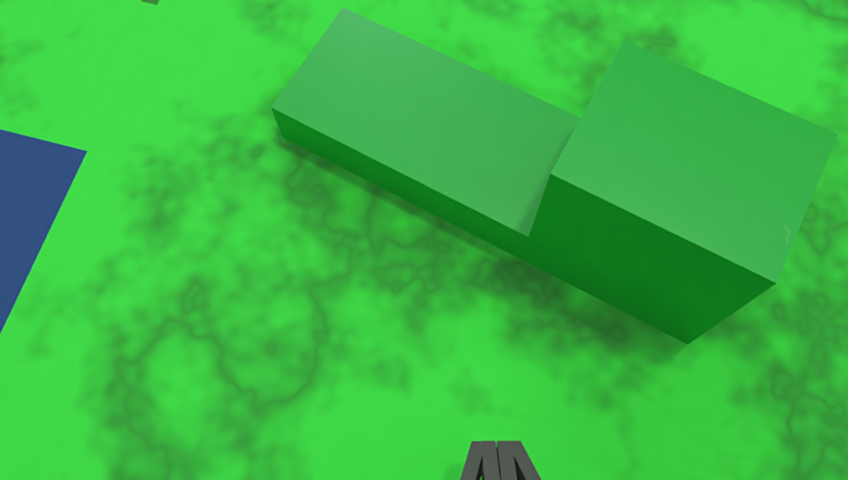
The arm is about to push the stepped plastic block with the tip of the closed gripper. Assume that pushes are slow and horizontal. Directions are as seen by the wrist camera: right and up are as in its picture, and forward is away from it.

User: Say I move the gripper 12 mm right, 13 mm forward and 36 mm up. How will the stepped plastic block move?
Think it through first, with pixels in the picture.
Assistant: The push goes from (495, 450) to (560, 213).
In the picture, it goes mostly up.
The center of mass is at (574, 177).
The push's line passes through the center of mass.
Pushing up, through the center of mass, slides it with almost no turn.
Answer: It slides along with almost no turn.

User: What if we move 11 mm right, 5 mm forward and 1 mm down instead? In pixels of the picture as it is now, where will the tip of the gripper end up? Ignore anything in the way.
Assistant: (563, 449)
